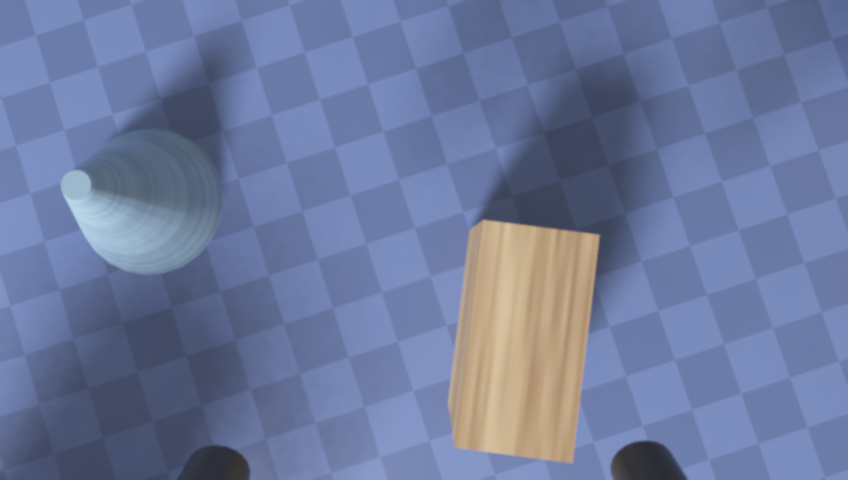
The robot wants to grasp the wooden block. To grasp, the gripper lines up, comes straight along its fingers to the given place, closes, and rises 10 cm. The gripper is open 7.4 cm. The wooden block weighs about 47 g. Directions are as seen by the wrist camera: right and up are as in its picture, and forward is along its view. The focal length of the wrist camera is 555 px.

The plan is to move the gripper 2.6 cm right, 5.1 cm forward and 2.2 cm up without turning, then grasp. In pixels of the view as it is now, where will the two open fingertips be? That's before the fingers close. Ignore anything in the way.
(390, 325) and (638, 322)

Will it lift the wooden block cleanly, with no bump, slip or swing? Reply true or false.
true

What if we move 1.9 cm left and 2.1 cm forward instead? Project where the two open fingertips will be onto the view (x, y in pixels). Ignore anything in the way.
(198, 433) and (501, 430)

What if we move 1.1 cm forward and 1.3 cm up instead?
(266, 392) and (593, 388)
